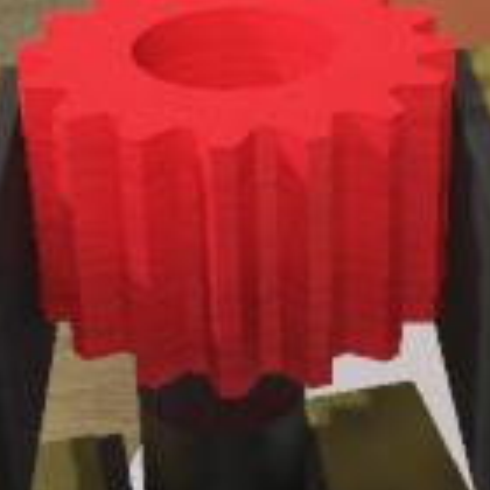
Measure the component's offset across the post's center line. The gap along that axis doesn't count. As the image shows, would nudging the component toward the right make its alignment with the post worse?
Yes
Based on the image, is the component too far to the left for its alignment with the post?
No
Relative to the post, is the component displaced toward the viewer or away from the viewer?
Away from the viewer
